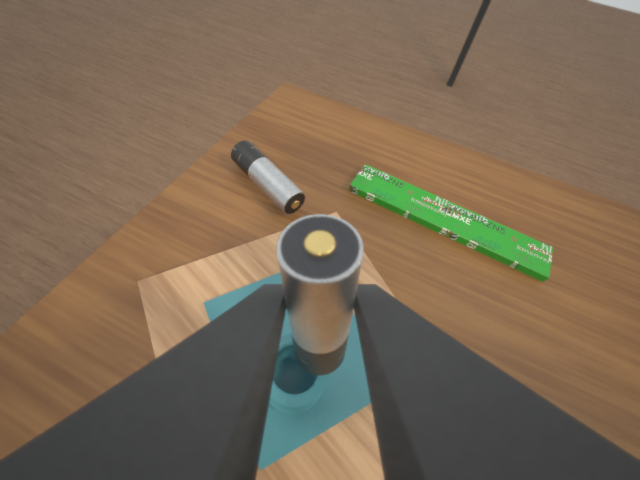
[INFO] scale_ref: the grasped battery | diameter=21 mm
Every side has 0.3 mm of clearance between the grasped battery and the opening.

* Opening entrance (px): (295,367)
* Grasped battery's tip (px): (320,349)
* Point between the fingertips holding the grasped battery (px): (319,291)
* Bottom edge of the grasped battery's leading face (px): (320,375)
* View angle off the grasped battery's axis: 20°

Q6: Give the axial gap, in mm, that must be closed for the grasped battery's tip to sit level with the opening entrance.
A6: Hard to tell from nearly end-on: probably 7 to 23 mm. A look from the side would help.
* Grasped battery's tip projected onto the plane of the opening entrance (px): (316,360)
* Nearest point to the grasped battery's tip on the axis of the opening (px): (296,357)

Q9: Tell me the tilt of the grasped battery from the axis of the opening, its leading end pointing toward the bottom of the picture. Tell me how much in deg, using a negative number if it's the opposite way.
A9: 4

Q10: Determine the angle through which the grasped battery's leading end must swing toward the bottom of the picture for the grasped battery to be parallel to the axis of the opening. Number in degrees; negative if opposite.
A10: -4

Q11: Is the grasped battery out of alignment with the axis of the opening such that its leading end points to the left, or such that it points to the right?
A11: Right

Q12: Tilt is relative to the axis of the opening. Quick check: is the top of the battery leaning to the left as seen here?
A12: Yes.

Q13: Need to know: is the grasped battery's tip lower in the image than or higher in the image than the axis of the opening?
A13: Higher

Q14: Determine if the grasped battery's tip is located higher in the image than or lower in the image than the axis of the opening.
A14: Higher
